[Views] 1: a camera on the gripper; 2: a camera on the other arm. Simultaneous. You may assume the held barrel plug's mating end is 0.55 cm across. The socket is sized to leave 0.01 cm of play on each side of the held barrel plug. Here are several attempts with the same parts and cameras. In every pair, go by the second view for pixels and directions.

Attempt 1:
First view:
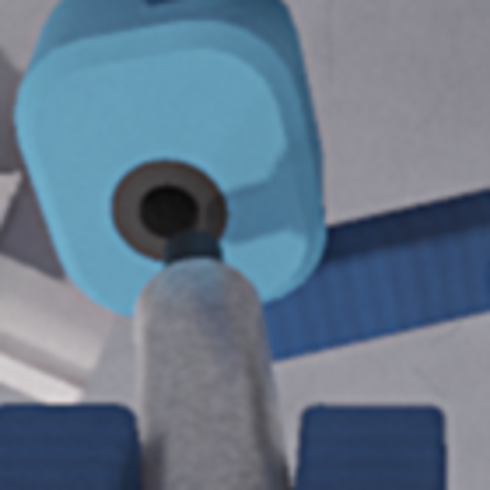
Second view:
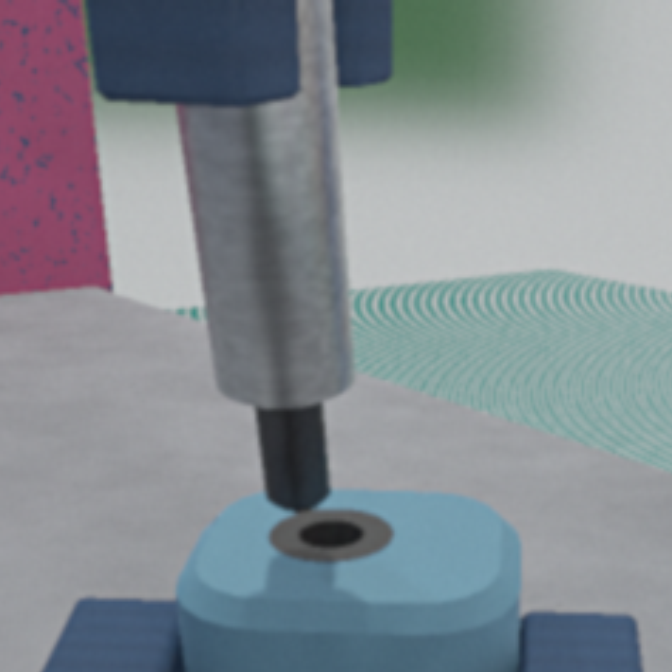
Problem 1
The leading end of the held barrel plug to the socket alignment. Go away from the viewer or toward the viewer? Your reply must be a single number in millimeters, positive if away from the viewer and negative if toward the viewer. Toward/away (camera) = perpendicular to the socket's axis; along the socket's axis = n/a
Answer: +1.5

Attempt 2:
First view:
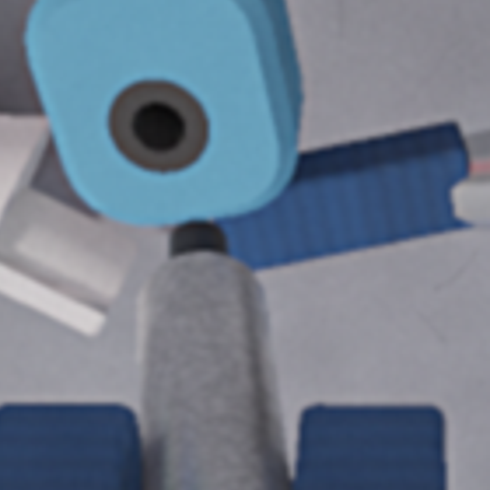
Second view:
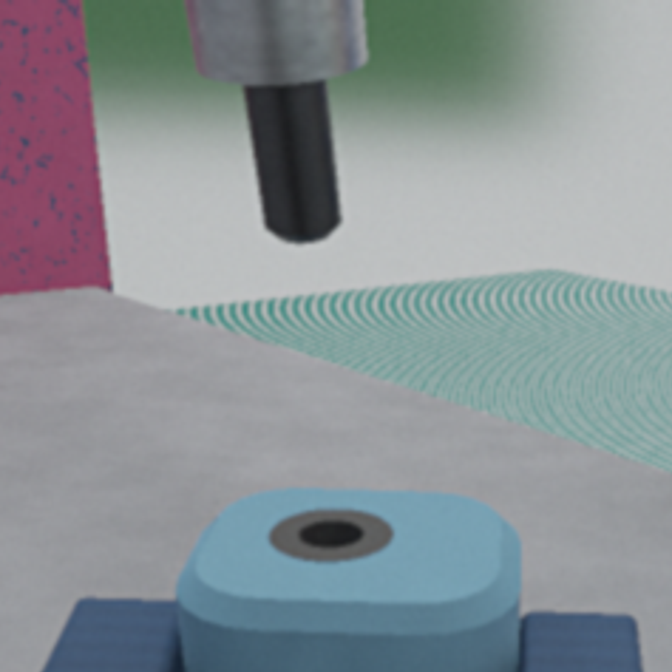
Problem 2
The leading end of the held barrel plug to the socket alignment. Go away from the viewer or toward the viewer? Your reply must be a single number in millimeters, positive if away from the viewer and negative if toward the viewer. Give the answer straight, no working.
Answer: +7.2
